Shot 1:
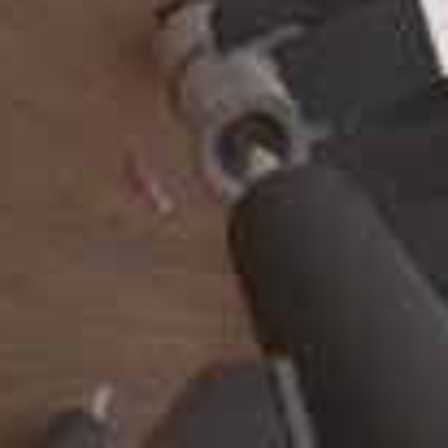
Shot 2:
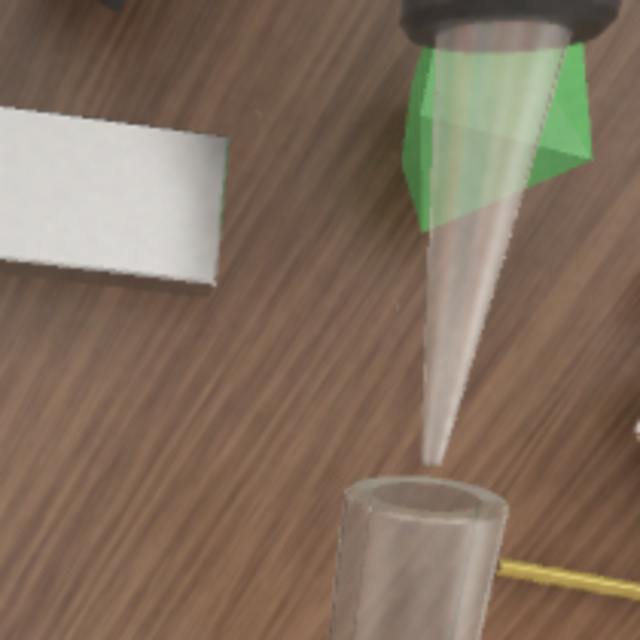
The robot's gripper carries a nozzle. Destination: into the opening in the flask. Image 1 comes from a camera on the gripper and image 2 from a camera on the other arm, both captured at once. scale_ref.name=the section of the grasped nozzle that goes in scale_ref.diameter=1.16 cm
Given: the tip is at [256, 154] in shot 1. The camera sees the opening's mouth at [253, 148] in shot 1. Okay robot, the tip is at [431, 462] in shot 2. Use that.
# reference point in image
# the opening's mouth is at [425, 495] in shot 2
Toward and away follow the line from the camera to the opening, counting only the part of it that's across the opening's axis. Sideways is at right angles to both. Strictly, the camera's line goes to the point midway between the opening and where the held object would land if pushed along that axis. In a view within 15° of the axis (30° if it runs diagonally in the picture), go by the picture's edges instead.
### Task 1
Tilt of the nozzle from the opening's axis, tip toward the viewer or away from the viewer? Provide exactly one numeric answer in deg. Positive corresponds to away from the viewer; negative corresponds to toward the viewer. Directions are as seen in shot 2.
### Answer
0
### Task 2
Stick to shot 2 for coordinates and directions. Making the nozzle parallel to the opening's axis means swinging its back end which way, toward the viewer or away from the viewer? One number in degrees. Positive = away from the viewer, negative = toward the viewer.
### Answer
0
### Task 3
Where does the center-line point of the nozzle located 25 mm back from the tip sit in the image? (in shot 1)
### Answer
[280, 200]
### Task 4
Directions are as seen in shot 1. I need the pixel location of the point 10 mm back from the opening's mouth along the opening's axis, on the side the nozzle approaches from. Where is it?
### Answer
[262, 164]
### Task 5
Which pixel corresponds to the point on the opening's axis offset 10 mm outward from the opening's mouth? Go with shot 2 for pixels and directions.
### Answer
[440, 405]
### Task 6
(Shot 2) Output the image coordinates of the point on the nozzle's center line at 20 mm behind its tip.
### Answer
[464, 262]
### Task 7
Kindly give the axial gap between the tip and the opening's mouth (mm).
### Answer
3.8 mm
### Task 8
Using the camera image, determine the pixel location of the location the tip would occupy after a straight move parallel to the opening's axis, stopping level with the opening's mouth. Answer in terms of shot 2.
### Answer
[425, 495]
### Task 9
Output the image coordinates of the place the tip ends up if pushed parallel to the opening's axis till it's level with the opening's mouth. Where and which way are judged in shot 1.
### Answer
[253, 148]
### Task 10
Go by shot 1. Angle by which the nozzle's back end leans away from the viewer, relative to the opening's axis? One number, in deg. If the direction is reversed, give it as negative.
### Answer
0
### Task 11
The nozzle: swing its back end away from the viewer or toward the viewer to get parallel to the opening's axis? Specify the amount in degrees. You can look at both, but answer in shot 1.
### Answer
0 degrees
